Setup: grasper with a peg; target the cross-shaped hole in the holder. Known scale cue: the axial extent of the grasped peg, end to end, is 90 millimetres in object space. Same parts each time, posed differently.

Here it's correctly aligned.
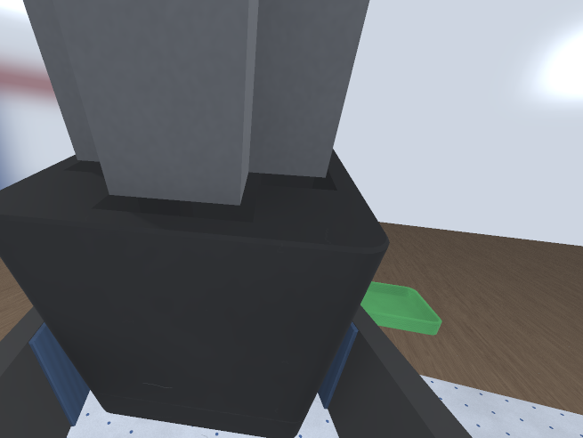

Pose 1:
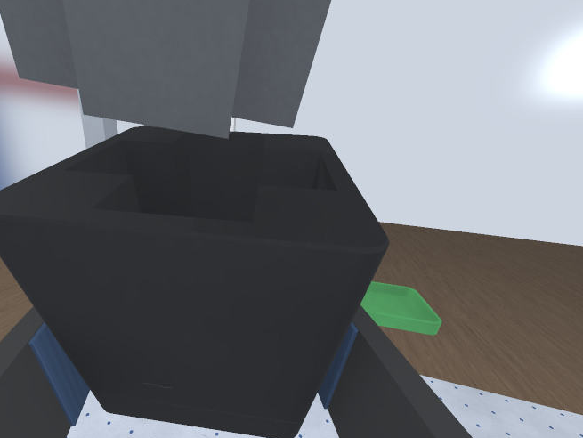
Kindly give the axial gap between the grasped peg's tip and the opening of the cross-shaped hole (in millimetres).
8.7

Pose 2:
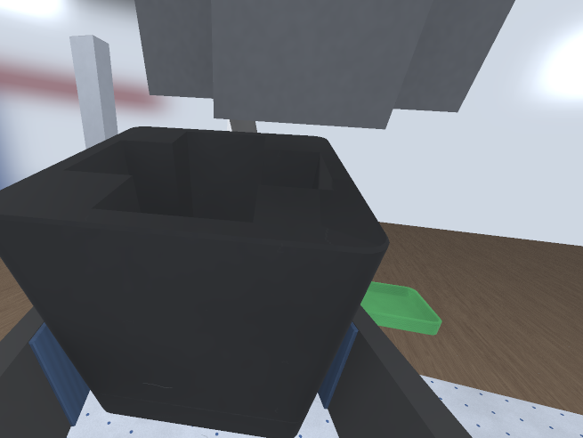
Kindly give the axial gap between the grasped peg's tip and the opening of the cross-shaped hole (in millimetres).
9.8

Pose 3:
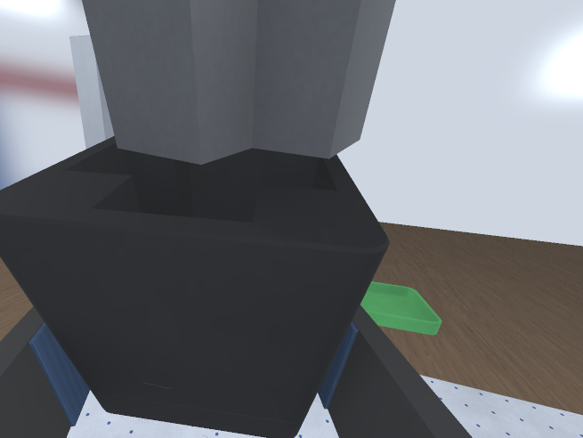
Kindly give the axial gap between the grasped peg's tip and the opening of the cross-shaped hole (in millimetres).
3.4

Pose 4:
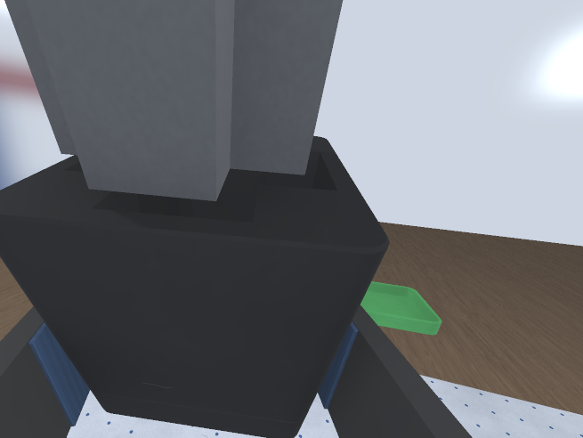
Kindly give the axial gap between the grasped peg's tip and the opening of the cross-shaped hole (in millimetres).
1.4

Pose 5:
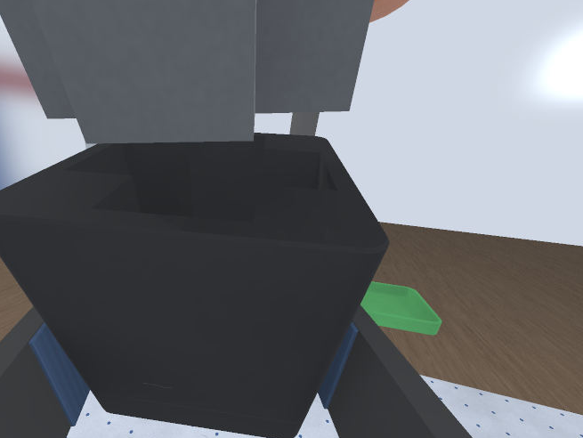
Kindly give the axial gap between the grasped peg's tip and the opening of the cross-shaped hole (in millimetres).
8.5

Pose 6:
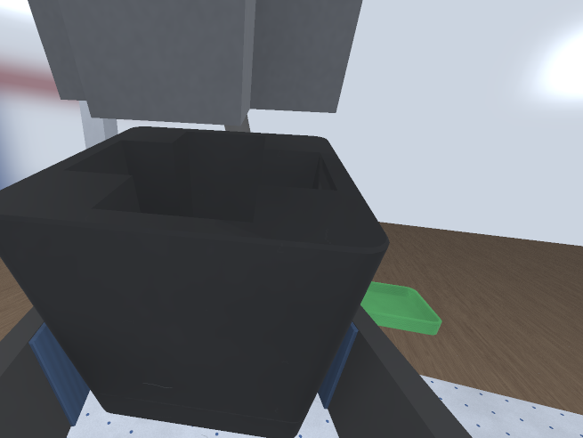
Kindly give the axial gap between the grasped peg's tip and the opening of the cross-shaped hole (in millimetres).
8.6
